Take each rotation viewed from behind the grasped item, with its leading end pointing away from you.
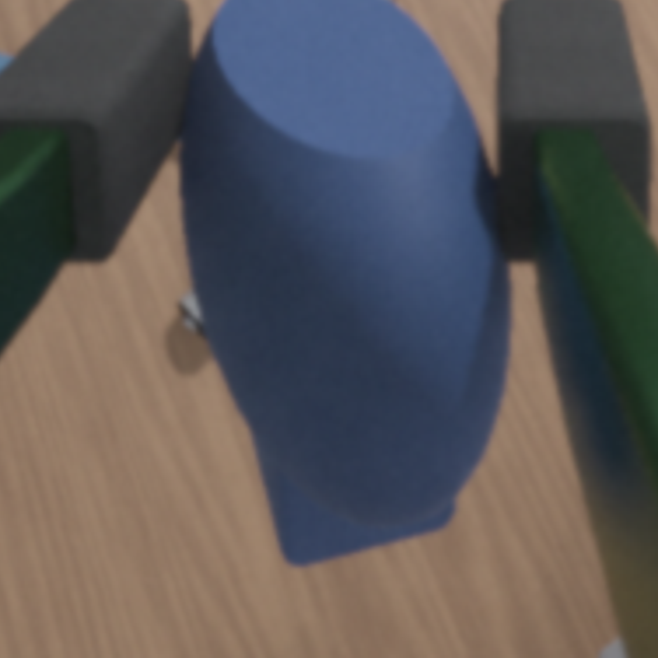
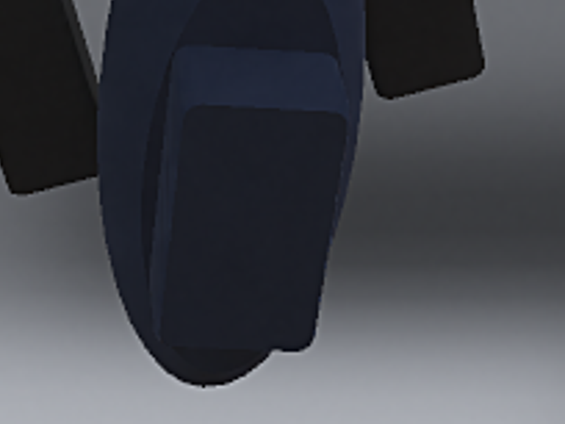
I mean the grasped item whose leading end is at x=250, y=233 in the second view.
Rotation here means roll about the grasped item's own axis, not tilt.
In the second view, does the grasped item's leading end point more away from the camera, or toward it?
toward
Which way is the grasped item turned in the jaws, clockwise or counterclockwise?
counterclockwise
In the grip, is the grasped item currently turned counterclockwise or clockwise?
counterclockwise
